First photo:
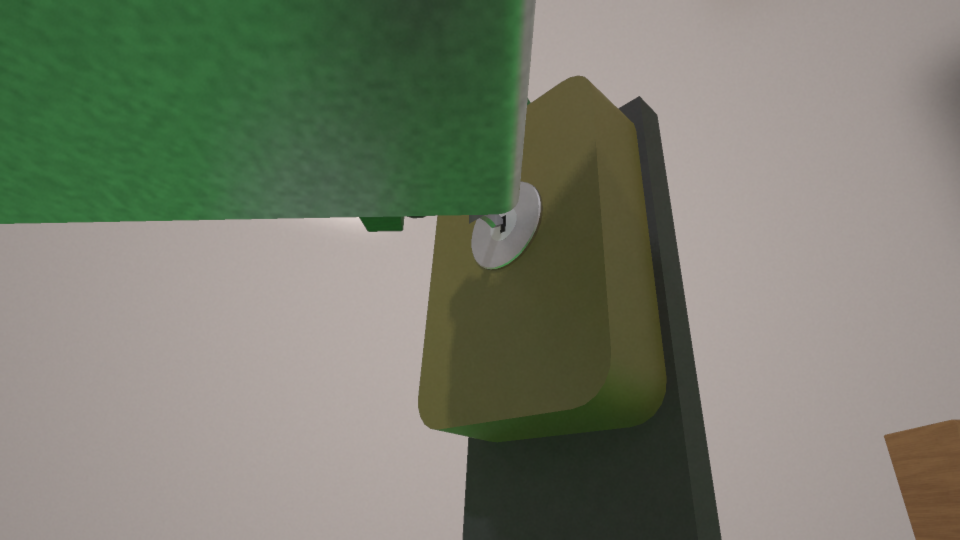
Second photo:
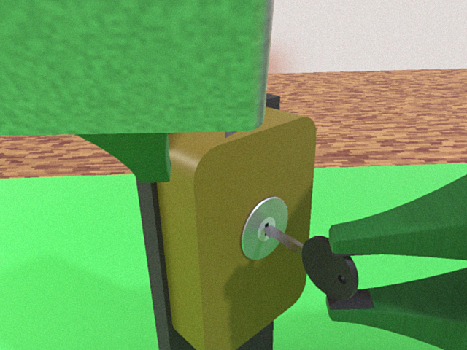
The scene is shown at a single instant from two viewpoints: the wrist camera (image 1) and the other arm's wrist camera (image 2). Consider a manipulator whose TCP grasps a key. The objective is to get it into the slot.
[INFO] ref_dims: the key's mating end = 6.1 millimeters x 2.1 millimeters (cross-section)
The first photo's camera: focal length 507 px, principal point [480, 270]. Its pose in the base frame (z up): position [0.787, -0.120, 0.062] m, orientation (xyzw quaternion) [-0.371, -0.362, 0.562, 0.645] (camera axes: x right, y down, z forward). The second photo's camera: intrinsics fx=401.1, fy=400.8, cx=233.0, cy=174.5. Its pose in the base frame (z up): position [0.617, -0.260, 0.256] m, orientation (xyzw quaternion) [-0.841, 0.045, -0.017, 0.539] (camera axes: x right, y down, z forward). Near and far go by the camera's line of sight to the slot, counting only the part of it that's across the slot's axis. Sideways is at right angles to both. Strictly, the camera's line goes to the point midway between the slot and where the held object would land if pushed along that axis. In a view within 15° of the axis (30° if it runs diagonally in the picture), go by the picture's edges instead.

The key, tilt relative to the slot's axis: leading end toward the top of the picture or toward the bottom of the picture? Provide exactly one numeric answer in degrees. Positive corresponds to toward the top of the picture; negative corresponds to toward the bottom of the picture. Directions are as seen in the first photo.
4

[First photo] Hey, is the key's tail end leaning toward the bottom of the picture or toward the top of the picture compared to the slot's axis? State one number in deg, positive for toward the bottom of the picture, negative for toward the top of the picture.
4

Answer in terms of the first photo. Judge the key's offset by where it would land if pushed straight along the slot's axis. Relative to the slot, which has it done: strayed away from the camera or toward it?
away

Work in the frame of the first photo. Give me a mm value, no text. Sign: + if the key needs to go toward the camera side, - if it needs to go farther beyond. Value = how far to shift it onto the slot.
1
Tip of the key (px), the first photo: [500, 222]
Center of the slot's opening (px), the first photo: [503, 224]
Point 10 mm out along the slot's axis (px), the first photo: [481, 211]
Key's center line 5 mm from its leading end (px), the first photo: [489, 217]
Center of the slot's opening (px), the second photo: [266, 229]
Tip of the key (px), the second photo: [265, 228]
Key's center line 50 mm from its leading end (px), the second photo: [354, 283]
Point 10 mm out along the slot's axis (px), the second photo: [282, 237]
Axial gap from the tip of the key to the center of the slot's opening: 0 mm
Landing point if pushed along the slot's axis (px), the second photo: [265, 228]
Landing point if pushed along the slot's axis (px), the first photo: [501, 223]
